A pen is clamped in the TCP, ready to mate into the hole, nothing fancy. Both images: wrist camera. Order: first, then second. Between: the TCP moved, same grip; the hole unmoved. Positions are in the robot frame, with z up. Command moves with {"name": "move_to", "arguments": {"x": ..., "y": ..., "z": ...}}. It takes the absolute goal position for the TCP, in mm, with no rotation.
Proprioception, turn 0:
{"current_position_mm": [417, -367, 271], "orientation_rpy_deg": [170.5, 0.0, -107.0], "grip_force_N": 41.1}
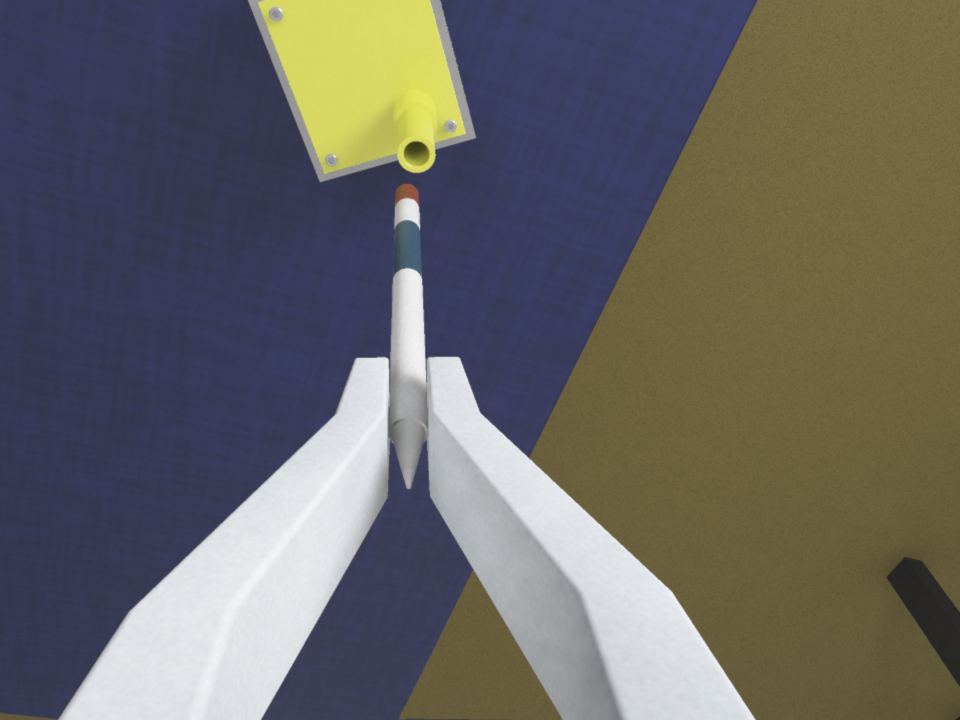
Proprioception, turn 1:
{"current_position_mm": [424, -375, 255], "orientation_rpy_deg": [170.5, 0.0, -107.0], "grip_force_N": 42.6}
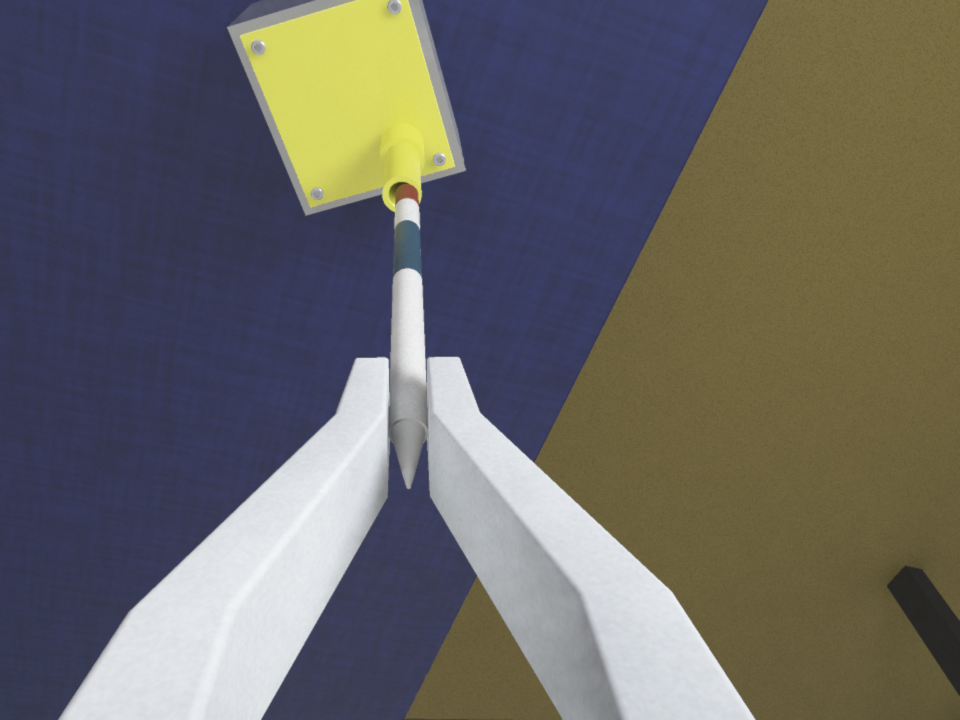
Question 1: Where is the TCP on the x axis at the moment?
424
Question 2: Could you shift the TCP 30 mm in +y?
{"name": "move_to", "arguments": {"x": 424, "y": -345, "z": 255}}
